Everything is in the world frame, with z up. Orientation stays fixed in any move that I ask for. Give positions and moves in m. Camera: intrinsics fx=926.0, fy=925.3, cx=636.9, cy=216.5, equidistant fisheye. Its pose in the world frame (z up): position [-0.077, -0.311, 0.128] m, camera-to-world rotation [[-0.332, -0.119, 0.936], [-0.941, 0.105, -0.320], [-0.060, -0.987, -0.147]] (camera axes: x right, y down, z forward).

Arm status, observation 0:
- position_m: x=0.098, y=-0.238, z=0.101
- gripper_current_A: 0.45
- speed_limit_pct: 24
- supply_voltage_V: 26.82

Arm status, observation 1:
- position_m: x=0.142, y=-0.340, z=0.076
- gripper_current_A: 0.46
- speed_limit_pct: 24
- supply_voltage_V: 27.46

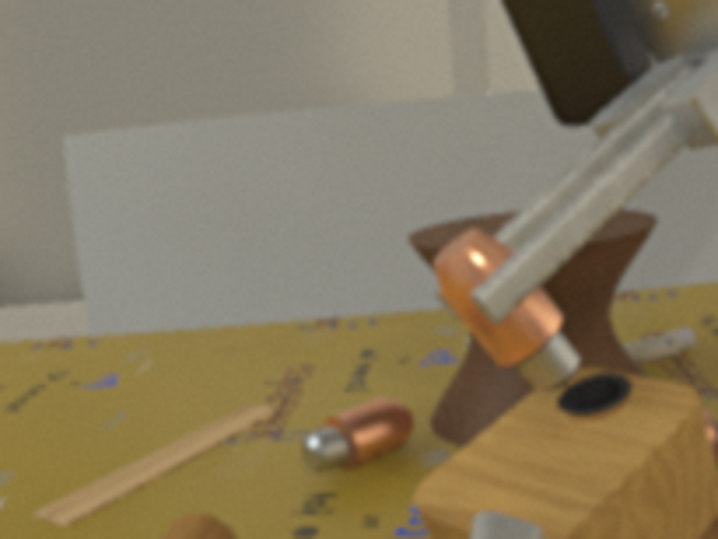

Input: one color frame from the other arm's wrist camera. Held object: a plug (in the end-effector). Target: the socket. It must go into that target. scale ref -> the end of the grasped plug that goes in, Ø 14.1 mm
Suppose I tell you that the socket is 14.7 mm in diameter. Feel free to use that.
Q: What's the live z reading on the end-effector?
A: 0.076 m
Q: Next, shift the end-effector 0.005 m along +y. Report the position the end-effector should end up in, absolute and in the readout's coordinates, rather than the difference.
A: x=0.142, y=-0.335, z=0.076
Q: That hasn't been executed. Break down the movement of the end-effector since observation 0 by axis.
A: x=0.044, y=-0.102, z=-0.025
